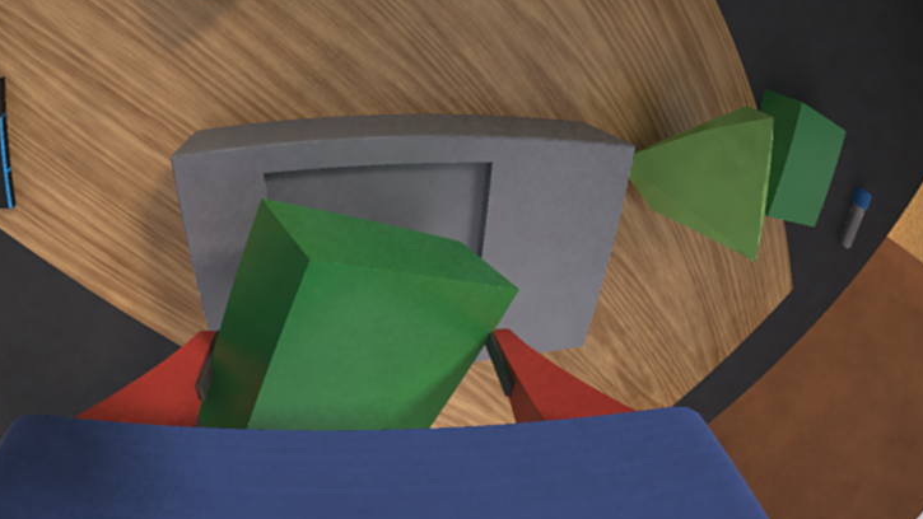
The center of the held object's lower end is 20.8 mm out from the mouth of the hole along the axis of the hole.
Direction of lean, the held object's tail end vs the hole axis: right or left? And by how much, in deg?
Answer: Right, 20 degrees
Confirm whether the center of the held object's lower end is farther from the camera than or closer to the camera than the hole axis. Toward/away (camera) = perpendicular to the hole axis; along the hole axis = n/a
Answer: Farther
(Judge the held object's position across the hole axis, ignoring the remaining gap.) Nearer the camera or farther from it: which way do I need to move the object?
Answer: Nearer the camera.
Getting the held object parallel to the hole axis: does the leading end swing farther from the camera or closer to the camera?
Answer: Farther
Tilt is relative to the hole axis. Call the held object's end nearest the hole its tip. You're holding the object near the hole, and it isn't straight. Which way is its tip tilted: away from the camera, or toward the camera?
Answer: toward
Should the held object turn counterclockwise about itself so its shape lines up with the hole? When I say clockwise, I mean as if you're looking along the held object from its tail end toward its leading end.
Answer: Yes
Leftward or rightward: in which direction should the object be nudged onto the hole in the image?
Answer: Rightward
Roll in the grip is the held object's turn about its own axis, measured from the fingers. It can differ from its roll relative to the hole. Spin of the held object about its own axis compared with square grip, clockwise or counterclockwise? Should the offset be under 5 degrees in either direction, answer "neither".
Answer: Clockwise
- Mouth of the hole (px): (381,266)
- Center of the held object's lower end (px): (331,324)
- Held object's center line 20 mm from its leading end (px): (370,378)
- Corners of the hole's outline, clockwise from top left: (263,173), (492,162), (470,338), (288,357)
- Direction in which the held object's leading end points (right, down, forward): [-0.52, -0.59, 0.62]
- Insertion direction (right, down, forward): [-0.17, -0.57, 0.81]
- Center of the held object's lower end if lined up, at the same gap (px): (395,306)
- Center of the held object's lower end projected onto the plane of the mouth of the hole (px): (326,282)
